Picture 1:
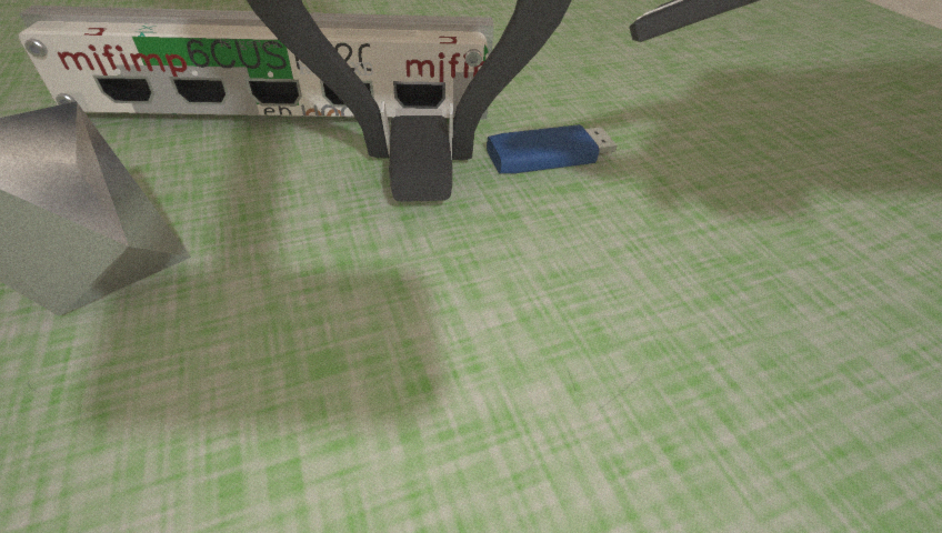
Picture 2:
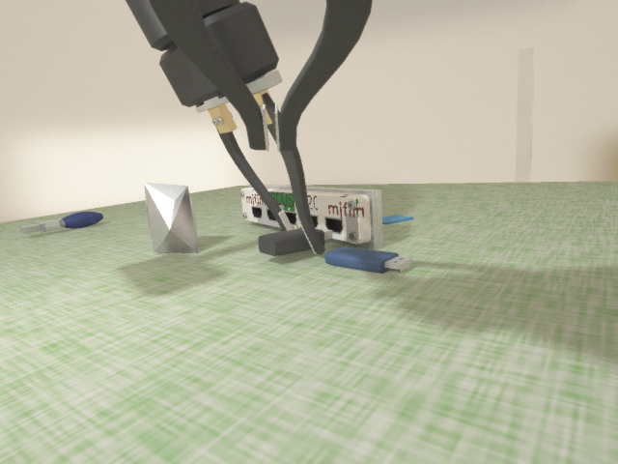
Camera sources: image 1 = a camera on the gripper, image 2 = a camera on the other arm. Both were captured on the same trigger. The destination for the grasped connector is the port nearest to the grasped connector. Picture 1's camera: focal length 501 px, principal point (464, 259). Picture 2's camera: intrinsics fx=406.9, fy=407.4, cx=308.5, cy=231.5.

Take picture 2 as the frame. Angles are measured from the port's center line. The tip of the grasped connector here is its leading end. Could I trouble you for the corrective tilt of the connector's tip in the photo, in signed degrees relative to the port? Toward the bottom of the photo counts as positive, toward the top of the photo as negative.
-2°
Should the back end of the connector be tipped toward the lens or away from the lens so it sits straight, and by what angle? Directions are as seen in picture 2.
Away from the lens, 4°
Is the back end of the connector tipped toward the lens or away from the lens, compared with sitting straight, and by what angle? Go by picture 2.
Toward the lens, 4°
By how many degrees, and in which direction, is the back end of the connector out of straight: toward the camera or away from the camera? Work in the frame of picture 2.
4°, toward the camera
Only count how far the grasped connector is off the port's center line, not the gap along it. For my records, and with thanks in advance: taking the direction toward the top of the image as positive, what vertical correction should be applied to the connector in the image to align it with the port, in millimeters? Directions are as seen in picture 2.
+5.4 mm
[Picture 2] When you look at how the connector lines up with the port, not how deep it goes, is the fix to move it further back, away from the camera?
No
